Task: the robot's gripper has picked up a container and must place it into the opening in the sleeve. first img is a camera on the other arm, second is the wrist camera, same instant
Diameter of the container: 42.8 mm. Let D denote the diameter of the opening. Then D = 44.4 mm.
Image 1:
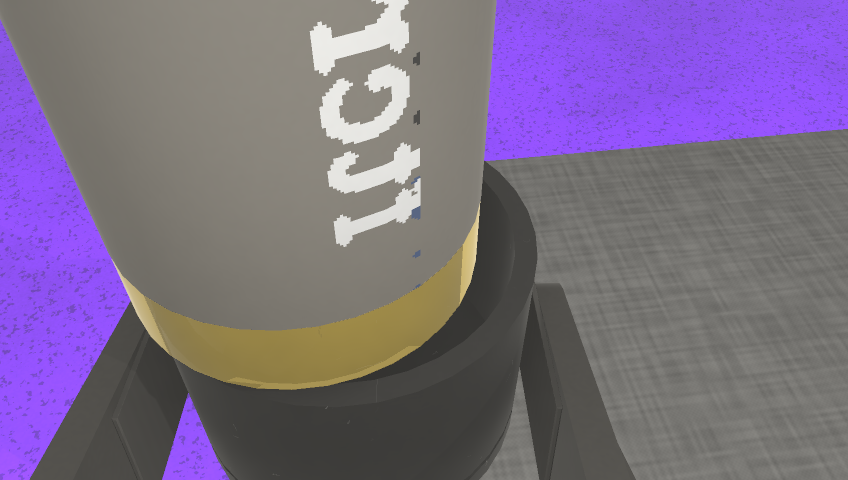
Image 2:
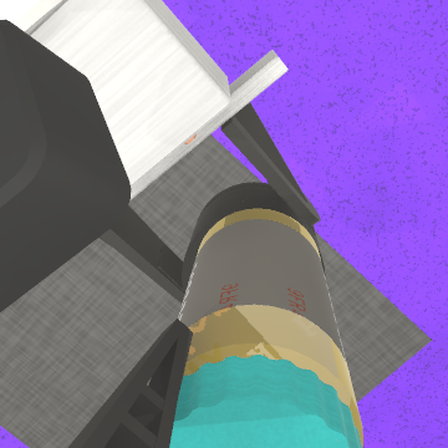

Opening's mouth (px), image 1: [345, 239]
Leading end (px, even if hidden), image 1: [308, 254]
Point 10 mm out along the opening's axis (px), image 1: [339, 181]
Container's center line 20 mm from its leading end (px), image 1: [287, 128]
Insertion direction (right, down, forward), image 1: [-0.01, 0.69, 0.72]
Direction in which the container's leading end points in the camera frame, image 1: [-0.01, 0.69, 0.72]
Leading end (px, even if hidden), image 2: [258, 265]
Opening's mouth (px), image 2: [253, 278]
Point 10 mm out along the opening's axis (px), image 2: [252, 292]
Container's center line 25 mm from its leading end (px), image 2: [257, 301]
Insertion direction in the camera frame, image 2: [0.05, -0.22, 0.98]
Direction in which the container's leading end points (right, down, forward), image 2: [0.05, -0.22, 0.98]
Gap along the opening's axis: 0.2 mm
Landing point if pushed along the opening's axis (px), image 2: [258, 265]
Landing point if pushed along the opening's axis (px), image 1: [308, 255]
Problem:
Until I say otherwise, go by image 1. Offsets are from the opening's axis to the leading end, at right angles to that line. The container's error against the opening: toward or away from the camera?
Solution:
Toward
